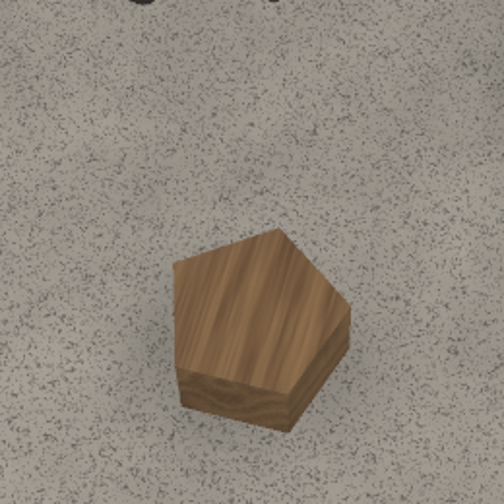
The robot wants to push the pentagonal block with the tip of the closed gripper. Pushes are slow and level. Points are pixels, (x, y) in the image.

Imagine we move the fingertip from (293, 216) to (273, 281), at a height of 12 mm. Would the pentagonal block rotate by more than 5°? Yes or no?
No
